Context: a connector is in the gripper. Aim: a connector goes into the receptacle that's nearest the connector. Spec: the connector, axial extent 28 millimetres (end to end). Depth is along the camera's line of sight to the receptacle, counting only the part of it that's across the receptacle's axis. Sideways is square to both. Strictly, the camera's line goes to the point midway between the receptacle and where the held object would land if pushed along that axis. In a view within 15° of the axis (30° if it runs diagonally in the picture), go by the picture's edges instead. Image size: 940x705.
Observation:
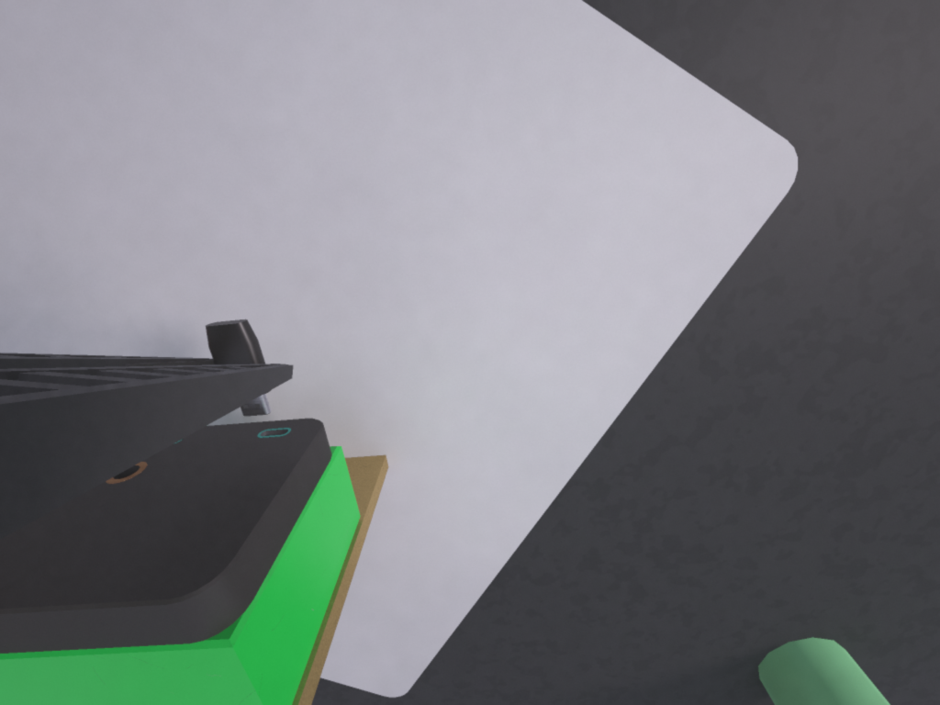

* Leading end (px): [257, 413]
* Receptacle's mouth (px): [274, 432]
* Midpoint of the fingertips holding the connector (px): [250, 368]
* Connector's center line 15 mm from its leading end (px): [241, 367]
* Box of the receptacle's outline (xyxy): [260, 429, 288, 436]
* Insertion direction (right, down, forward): [0.09, 0.92, 0.37]
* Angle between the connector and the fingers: 70 deg
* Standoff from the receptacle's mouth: 11.8 mm

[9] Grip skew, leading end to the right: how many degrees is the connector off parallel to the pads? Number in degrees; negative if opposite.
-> 10

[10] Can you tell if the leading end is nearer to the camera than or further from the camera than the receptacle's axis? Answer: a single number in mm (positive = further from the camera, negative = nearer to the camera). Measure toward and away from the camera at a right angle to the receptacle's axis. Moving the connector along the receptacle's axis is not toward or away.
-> -7.8

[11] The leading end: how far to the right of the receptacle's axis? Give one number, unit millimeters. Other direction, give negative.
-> -2.6

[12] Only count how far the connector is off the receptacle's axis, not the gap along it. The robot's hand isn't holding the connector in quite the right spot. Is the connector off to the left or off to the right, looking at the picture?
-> It's off to the left.

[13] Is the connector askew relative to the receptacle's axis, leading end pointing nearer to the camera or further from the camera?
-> Nearer
